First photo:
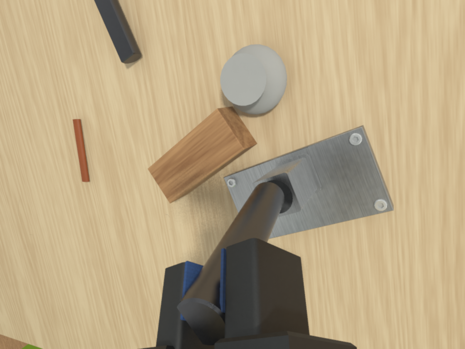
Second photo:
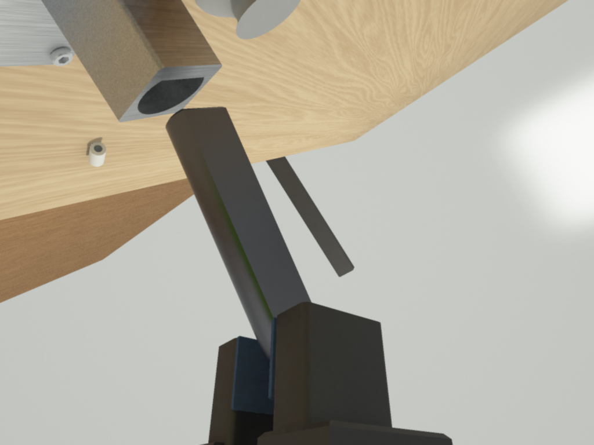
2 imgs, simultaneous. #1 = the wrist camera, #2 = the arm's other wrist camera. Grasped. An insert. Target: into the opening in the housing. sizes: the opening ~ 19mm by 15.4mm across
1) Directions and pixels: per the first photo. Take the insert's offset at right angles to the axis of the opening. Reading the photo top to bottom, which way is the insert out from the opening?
Toward the top
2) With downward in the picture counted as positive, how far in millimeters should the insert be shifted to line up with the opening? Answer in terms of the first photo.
+2.5 mm
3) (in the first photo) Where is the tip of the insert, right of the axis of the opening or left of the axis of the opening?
Left
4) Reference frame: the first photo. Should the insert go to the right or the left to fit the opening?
It should go to the right.
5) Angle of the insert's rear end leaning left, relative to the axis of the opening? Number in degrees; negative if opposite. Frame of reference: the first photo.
-7
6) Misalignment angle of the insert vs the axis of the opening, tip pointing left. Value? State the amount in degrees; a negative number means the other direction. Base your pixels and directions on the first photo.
7
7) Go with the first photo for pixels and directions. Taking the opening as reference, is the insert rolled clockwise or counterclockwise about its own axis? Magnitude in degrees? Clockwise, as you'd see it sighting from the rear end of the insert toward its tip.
Counterclockwise, 7°
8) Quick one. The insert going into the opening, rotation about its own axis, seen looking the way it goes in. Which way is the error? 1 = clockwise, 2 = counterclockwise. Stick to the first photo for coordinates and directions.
2
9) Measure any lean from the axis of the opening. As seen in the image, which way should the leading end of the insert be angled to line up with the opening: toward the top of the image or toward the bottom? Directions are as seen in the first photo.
bottom
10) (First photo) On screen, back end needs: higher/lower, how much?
Higher, 6°
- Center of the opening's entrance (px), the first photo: (275, 197)
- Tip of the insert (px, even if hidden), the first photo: (268, 196)
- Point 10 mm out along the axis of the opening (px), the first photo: (269, 203)
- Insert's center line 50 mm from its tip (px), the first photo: (240, 250)
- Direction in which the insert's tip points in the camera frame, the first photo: [0.32, -0.35, 0.88]
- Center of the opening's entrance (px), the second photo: (171, 92)
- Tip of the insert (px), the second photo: (195, 115)
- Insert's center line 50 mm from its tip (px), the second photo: (271, 290)
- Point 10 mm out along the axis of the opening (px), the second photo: (192, 126)
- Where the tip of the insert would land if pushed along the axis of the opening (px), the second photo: (180, 91)
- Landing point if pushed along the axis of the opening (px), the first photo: (273, 192)
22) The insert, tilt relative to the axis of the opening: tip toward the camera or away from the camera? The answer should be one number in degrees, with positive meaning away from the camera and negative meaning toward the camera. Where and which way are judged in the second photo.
4
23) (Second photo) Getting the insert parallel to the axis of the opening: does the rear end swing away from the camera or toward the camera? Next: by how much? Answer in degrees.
Away, 4°
